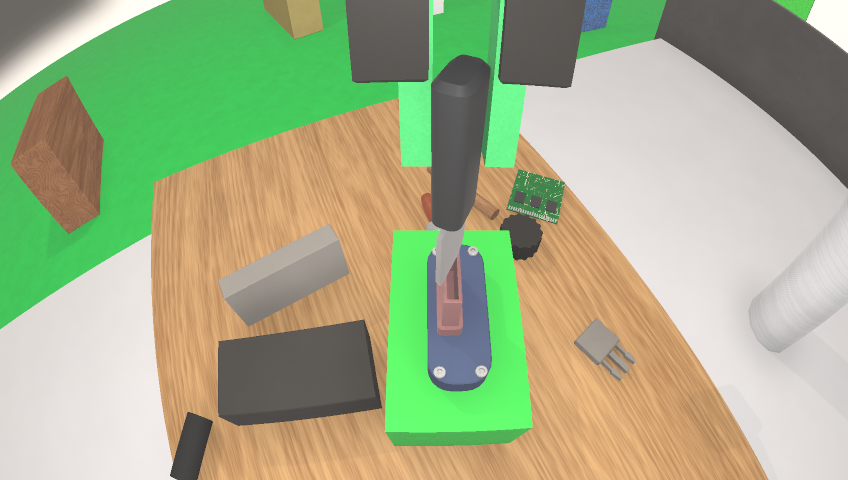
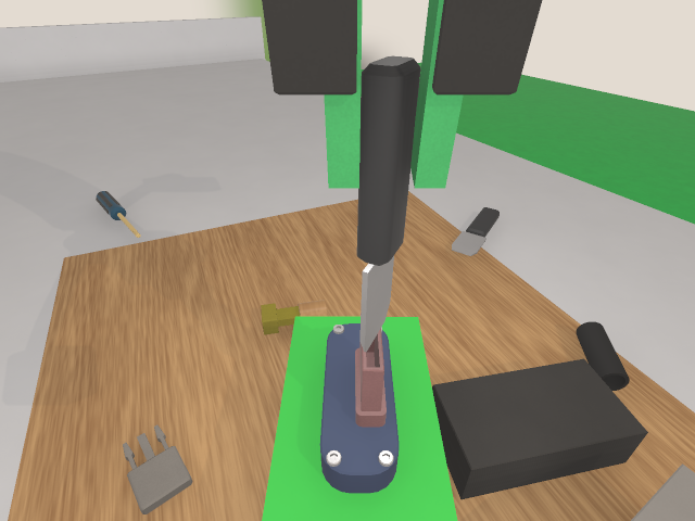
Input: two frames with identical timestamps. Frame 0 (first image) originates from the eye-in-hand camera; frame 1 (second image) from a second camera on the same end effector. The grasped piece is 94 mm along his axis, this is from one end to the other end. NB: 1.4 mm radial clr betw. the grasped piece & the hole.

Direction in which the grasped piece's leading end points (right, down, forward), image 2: [-0.01, 0.82, 0.57]
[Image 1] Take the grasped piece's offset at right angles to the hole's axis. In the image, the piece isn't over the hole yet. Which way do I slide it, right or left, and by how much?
Right, 1.2 mm
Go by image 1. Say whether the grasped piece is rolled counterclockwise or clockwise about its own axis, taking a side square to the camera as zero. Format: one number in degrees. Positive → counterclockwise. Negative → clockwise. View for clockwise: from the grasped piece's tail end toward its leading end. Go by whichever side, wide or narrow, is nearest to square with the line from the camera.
-20
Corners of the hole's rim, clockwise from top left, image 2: (364, 314), (376, 314), (380, 367), (366, 367)
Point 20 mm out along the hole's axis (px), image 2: (373, 298)
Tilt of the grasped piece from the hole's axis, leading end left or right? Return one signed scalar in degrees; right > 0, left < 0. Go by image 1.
0
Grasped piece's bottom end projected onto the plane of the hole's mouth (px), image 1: (449, 270)
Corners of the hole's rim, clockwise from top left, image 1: (445, 244), (455, 244), (458, 299), (447, 299)
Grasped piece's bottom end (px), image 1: (449, 268)
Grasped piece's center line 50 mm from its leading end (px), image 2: (382, 219)
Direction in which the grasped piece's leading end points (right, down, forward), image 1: [0.01, 0.57, 0.82]
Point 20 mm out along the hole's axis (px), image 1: (454, 243)
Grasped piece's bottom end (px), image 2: (374, 335)
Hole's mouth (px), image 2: (371, 338)
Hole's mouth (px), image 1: (451, 270)
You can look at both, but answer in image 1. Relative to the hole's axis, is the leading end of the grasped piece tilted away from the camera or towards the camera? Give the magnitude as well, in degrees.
Away, 1°
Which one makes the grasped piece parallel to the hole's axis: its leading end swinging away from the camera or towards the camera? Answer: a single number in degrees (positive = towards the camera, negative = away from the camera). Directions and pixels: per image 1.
1
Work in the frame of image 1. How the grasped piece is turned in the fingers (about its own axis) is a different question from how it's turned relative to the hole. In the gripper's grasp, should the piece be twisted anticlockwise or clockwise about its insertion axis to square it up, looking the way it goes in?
Anticlockwise
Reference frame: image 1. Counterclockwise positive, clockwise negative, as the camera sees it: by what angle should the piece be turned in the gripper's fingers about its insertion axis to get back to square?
25°
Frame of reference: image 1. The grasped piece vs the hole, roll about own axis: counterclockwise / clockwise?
Clockwise
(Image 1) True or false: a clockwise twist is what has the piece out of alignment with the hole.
True
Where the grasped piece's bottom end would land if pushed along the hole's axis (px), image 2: (374, 338)
